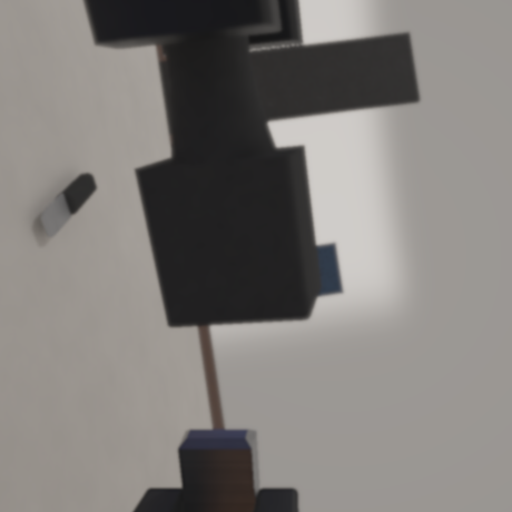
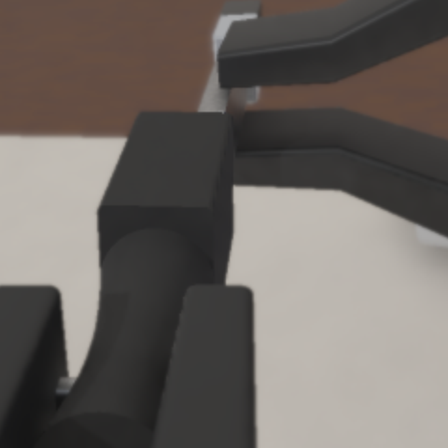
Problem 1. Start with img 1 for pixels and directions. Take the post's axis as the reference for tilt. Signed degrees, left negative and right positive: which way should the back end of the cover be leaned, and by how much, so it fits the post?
+5°
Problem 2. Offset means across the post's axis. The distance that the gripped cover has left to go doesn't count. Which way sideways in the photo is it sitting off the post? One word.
right
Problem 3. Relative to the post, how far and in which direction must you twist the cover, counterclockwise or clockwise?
Twist it 5° counterclockwise.
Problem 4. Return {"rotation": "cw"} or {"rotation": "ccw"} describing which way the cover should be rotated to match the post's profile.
{"rotation": "ccw"}
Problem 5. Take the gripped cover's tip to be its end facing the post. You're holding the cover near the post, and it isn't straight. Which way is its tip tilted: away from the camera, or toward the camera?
toward
